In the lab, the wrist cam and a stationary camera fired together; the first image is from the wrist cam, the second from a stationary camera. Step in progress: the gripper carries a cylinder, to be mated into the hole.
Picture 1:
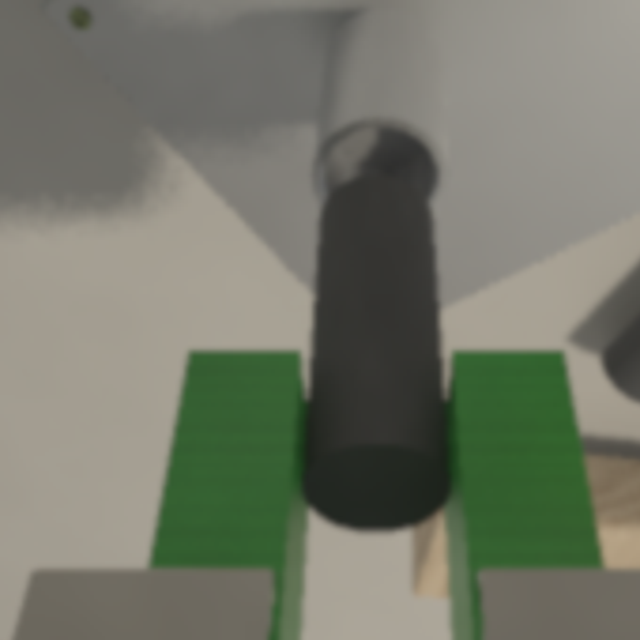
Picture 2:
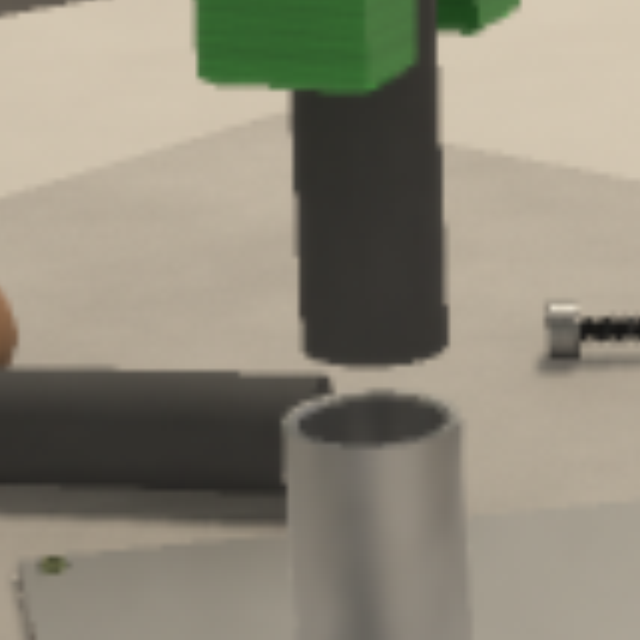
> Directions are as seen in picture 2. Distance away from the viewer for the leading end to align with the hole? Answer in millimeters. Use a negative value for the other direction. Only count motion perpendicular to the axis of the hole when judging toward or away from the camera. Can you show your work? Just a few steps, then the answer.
Picture 2: leading end at (374, 345), hole at (371, 418)
Picture 1: leading end at (376, 224), hole at (380, 180)
Let g be the gap along the axis, d the offset away from picture 2's camera, and s the offset to the right in picture 2
s ≈ 0.9 mm
In picture 2 it looks 9.1 mm out along the axis: 0.94 g + 0.33 d = 9.1
In picture 1 it looks -0.4 mm across the axis (right is positive): 0.89 d + 0.45 s = -0.4
Solving: g = 10.0 mm, d = -0.9 mm
Answer: 0.9
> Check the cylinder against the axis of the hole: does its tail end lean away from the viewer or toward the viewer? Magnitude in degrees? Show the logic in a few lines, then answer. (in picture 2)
If it were straight, the cylinder would be seen about 72° from end-on
It's seen about 73° from end-on
Its tail end leans 73 - 72 = 1° away from the viewer, so its leading end points toward the viewer
Answer: 1 deg away
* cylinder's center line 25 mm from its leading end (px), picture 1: (376, 334)
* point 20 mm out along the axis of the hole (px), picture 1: (377, 258)
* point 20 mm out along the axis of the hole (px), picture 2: (363, 267)
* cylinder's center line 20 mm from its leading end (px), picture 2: (368, 191)
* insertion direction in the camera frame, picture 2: [0.10, 0.96, 0.28]
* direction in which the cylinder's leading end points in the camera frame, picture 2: [0.09, 0.96, 0.26]
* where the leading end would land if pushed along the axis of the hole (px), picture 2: (379, 420)
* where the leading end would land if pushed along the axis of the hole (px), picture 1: (377, 187)
